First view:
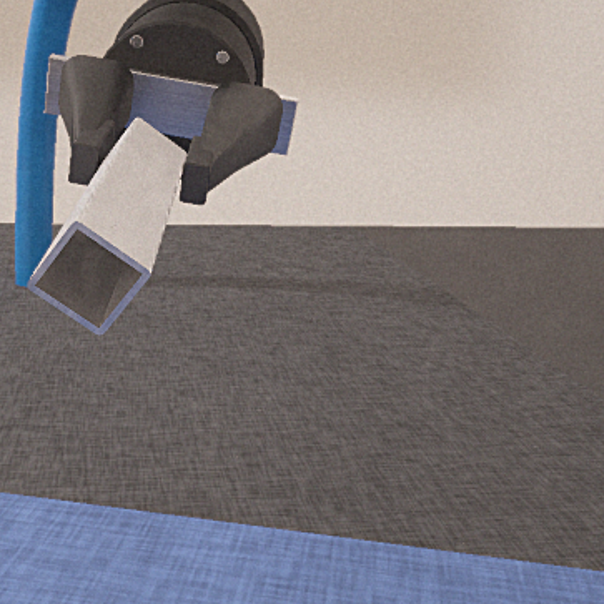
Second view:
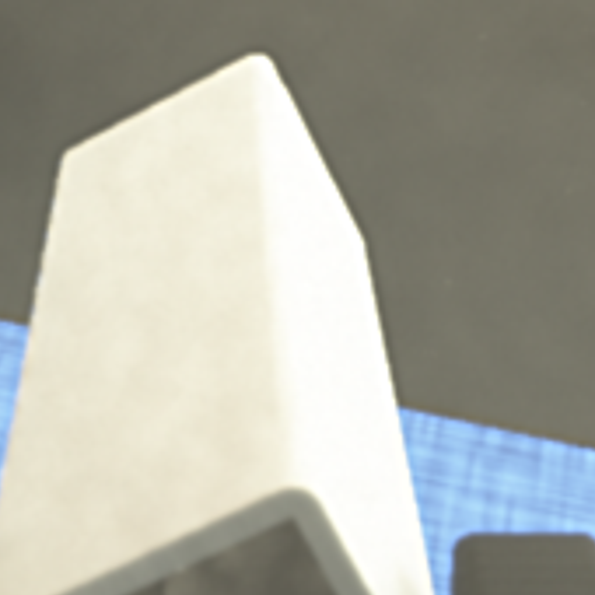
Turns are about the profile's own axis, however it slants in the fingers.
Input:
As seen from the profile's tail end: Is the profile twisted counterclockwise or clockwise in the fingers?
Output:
Counterclockwise

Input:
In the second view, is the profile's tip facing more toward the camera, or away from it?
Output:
Away
